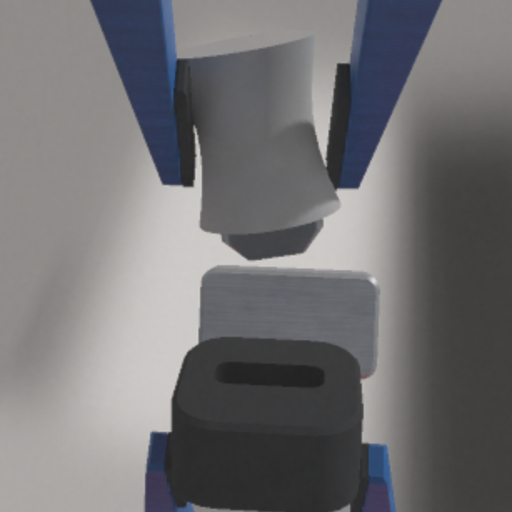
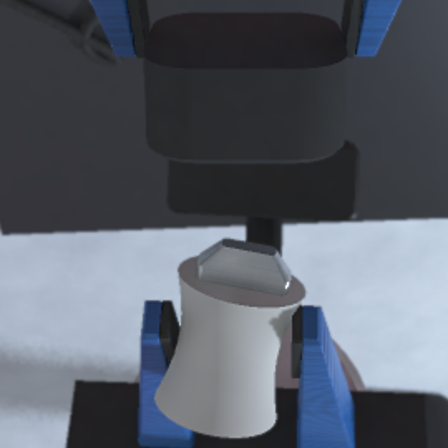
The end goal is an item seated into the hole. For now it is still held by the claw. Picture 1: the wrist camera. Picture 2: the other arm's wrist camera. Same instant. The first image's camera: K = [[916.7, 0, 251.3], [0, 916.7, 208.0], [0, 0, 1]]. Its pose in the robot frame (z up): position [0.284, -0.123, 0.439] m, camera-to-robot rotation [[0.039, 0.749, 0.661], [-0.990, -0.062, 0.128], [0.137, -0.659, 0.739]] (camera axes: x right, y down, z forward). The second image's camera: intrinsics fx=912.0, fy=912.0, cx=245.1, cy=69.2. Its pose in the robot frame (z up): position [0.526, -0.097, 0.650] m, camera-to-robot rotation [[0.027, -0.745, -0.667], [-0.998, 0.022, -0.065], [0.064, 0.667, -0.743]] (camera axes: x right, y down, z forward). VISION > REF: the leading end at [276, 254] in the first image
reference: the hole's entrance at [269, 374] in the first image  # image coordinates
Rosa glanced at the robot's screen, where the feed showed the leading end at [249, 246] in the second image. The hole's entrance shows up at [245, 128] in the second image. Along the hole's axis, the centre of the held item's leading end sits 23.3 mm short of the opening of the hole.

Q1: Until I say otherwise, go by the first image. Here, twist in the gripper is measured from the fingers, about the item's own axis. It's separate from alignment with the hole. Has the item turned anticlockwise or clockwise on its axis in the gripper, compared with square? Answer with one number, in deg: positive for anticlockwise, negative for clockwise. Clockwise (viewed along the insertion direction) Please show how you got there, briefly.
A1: Across its leading end, its midline runs from [247, 258] to [305, 249]
Square in the fingers, that would run from [247, 258] to [305, 249]
So it's rolled about 0°
Final answer: 0
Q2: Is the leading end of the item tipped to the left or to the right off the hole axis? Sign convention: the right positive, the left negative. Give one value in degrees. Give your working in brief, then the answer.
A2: Leading end at [276, 254]
30 mm back along its center line: [247, 79]
If it were straight, that would be at [281, 77]
The difference has a component of 34.2 px to the left
At about 6.31 px/mm, that's 34.2 / 6.31 = 5.4 mm
Its tail end leans asin(5.4 / 30) = 10° that way, so its leading end points to the right
Final answer: 10
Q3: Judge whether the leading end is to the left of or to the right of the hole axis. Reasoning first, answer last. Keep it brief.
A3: Leading end at [276, 254], hole at [269, 374]
Gap along the axis ≈ 23.3 mm
Pushed straight in, it lands at [272, 376]
Its miss has a component of 3.4 px to the right
Scale that way ≈ 5.64 px/mm
Offset = 3.4 / 5.64 = 0.6 mm
Final answer: right
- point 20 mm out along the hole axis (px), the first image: [272, 270]
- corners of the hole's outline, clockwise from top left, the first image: [217, 360], [324, 366], [324, 388], [212, 382]
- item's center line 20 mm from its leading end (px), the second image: [229, 338]
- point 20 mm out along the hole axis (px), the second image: [245, 232]
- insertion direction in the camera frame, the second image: [0.00, -0.95, -0.32]
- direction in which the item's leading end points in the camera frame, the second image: [0.18, -0.93, -0.33]
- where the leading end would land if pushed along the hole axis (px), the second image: [249, 127]
